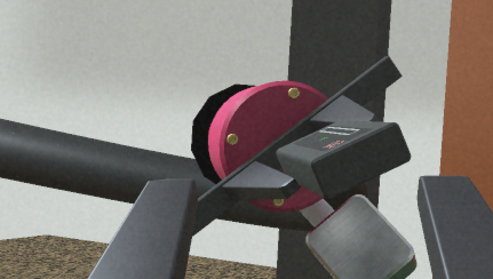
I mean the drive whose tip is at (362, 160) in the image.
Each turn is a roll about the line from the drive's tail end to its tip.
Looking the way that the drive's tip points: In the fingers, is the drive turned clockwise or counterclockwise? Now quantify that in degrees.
counterclockwise, 12 deg

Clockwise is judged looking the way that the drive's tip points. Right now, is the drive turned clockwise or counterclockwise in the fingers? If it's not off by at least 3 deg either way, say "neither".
counterclockwise

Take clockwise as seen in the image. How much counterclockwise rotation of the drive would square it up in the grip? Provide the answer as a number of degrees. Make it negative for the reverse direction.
12

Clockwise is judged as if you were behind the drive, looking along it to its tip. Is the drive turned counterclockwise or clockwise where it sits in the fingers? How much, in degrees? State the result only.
counterclockwise, 12 deg
